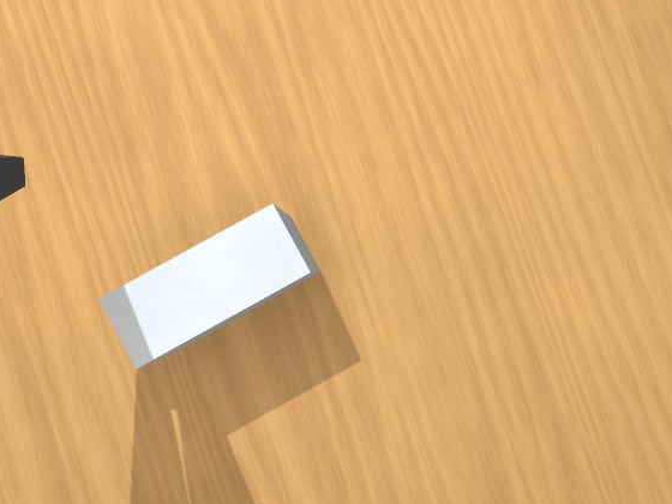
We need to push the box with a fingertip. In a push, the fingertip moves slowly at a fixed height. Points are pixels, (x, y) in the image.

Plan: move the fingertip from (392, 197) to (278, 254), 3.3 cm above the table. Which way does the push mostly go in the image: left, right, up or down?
left

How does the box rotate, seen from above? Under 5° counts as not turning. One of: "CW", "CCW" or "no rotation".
no rotation
